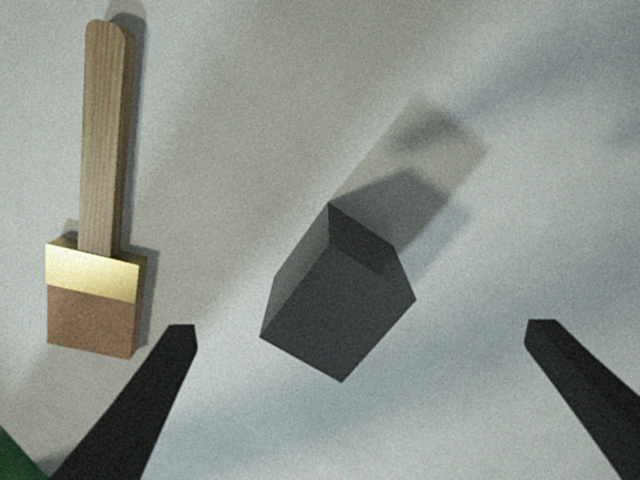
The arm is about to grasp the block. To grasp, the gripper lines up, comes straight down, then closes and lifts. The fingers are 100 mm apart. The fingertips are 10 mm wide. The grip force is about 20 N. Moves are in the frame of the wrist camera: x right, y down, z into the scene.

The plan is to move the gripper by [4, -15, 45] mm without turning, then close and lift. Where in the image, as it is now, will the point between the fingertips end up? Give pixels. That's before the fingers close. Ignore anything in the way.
[358, 271]

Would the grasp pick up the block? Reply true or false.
false

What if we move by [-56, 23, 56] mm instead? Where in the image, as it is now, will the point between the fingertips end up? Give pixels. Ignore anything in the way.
[222, 354]

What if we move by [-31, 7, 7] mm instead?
[262, 348]

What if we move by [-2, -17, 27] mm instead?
[347, 271]

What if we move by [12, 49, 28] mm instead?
[385, 446]

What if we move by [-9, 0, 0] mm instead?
[330, 333]

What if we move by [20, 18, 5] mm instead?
[421, 387]

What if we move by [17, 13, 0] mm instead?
[417, 375]

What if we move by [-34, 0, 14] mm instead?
[257, 323]
